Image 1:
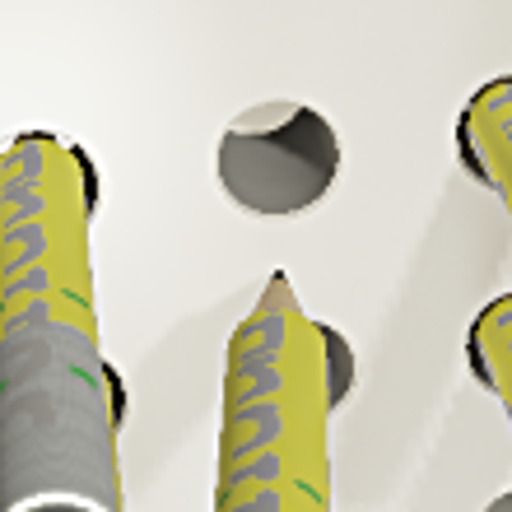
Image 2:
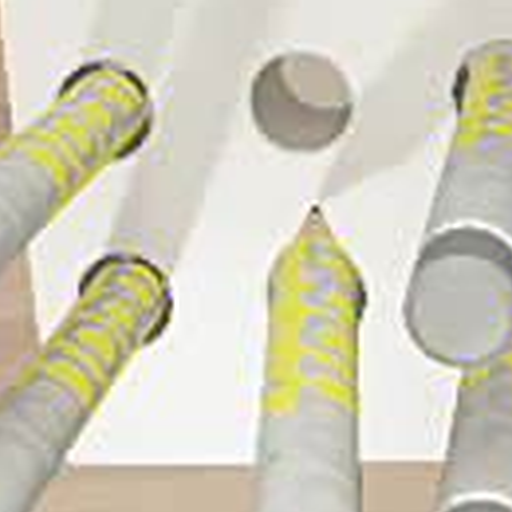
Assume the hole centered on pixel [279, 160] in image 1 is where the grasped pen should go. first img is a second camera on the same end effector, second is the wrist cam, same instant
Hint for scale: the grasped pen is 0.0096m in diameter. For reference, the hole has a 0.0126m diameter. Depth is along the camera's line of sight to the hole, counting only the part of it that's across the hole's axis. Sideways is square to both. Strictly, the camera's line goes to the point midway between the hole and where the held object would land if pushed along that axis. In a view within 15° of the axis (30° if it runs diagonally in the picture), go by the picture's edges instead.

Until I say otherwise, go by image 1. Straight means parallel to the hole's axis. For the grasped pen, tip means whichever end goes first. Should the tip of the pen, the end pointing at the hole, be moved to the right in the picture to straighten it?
No

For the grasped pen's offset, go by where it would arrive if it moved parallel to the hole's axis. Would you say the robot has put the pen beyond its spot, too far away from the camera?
Yes

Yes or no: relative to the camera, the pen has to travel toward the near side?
Yes

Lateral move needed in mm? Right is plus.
3 mm

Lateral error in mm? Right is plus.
-3 mm

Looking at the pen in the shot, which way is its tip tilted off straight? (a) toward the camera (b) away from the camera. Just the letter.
b

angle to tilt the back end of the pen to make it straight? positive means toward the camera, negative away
-6°

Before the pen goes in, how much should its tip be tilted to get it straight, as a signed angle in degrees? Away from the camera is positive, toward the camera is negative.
-6°
